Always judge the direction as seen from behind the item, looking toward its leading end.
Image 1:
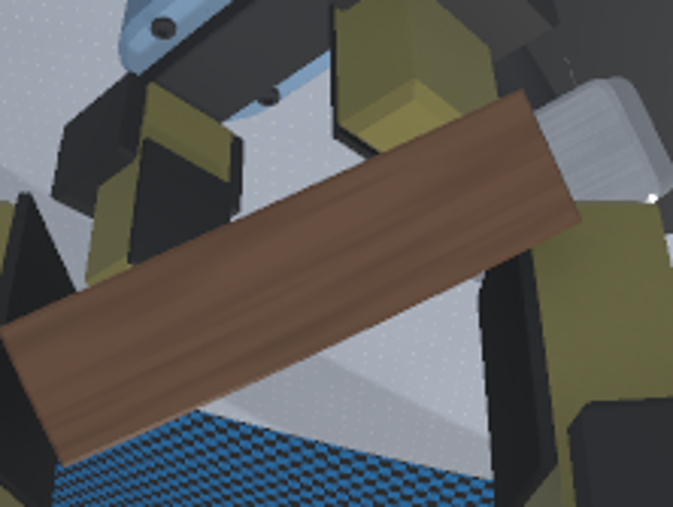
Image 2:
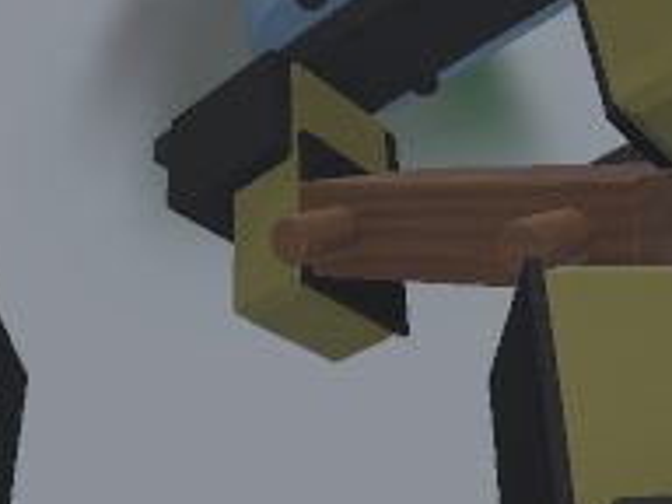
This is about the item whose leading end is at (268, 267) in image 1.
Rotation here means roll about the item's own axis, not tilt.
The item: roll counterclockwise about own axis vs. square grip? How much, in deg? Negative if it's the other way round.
+25
